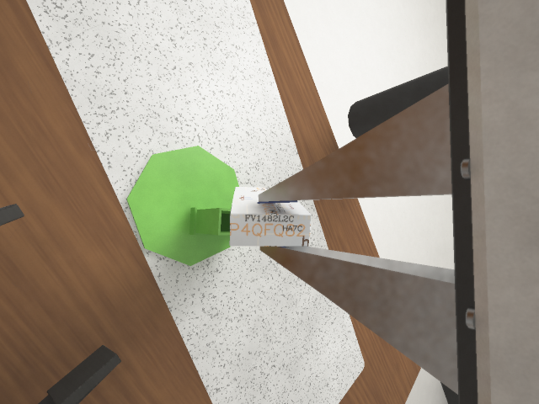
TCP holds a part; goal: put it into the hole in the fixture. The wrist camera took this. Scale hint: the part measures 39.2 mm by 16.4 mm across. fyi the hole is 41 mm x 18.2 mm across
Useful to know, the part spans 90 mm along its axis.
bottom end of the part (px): (259, 197)
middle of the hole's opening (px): (242, 222)
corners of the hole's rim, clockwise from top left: (221, 210), (262, 213), (261, 233), (220, 232)
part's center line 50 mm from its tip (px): (264, 211)
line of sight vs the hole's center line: 31°
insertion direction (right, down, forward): [-0.60, 0.05, 0.80]
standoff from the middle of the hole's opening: 22.1 mm
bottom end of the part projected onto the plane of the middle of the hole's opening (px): (245, 199)
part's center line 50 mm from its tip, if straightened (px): (302, 192)
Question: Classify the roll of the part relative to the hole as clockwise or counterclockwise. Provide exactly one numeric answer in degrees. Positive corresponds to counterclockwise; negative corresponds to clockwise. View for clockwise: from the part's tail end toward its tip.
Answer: 6
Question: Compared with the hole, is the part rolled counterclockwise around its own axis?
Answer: yes
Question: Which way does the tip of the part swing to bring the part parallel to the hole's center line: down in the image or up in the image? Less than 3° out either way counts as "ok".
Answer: down
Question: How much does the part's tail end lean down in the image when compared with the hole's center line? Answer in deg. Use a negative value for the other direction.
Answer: 13
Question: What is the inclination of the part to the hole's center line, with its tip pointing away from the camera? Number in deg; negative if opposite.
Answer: 32
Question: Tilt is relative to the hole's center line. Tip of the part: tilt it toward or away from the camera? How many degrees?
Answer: Toward, 32°
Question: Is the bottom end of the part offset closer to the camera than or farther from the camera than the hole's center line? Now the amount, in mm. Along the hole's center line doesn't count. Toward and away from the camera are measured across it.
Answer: farther, 3.9 mm
